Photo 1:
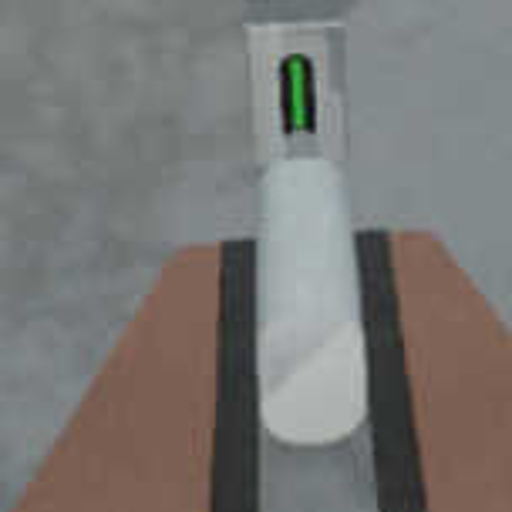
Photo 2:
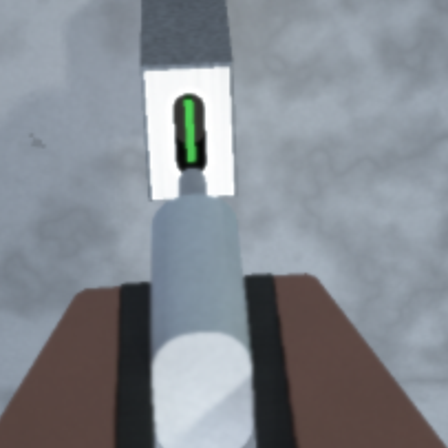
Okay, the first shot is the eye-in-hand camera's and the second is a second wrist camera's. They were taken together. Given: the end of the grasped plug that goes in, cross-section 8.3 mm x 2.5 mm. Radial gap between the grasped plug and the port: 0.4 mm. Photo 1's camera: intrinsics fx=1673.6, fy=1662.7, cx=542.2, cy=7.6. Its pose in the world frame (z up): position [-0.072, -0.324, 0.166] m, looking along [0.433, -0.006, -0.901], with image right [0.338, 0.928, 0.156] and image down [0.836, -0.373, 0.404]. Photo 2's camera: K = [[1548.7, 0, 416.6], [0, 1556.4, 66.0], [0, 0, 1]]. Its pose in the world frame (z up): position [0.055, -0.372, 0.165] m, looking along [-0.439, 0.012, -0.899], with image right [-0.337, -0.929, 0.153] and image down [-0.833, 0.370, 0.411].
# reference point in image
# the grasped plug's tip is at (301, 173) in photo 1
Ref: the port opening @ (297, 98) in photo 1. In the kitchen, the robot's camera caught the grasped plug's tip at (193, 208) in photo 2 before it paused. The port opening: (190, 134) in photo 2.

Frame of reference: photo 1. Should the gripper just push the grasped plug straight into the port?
Yes. It's lined up and straight, so slide it straight in.
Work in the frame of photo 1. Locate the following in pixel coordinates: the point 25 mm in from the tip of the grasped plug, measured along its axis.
(311, 353)
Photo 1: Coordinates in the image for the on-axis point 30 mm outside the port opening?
(307, 282)
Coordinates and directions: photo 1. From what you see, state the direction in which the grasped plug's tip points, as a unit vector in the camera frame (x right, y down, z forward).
[-0.15, -0.41, 0.90]
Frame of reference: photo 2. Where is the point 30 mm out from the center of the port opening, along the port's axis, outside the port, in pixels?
(198, 307)
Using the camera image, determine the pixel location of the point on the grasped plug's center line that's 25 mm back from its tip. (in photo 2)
(202, 376)
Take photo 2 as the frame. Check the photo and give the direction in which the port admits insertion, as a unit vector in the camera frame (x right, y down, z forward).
[-0.15, -0.41, 0.90]
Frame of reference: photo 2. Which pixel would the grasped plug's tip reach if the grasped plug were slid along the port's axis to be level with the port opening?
(190, 136)
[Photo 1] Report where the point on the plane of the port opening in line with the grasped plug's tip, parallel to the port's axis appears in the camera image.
(297, 96)
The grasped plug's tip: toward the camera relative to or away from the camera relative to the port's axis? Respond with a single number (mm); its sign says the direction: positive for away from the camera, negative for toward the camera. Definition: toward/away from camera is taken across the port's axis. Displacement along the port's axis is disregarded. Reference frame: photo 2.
0.2
